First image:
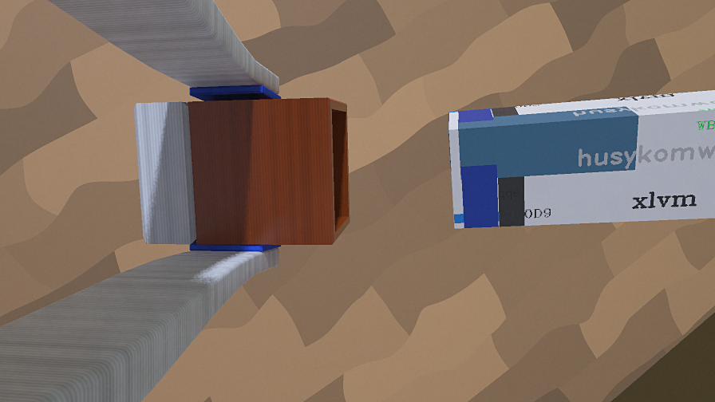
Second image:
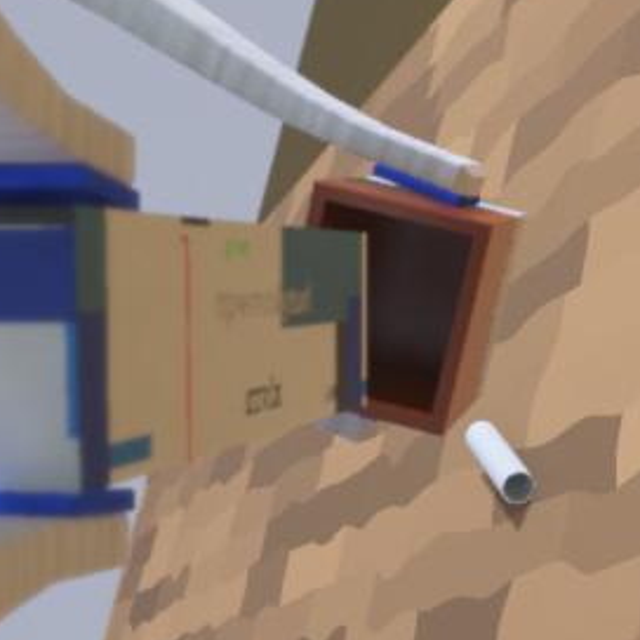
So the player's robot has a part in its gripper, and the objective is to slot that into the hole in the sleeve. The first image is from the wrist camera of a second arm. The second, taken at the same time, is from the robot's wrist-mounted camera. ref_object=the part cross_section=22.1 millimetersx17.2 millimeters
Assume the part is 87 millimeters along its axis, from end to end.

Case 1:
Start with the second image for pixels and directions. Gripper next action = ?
Swing the part's back end 3 degrees right and 4 degrees down in the image, pivoting on its tip. Turn it 14 degrees clockwise, as seen from its back end. Move the part 4.9 mm right. Then push it straight in.
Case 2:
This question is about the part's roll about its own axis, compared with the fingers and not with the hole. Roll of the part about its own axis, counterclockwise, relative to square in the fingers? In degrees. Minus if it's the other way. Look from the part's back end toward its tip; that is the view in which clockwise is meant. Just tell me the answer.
-1
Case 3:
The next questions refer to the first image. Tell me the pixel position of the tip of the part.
(451, 168)
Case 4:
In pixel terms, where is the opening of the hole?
(341, 167)
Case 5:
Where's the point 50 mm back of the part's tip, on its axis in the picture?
(694, 153)
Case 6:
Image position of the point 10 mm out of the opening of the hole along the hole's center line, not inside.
(382, 167)
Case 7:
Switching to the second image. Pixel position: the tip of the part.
(302, 319)
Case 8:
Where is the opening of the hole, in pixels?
(378, 309)
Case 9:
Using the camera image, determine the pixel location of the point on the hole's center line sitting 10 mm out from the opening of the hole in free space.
(364, 316)
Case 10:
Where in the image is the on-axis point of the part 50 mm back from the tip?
(156, 332)
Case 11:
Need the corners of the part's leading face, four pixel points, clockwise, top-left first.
(239, 233), (366, 233), (366, 405), (240, 402)
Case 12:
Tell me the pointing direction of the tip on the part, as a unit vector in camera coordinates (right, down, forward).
[0.22, -0.11, 0.97]
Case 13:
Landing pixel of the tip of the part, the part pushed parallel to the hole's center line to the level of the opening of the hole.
(345, 301)
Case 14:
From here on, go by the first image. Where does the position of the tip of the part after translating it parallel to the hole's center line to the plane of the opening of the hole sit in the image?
(337, 169)
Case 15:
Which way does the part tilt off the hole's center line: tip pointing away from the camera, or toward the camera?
Away
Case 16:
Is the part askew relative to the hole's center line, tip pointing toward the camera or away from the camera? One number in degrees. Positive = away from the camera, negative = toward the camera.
4
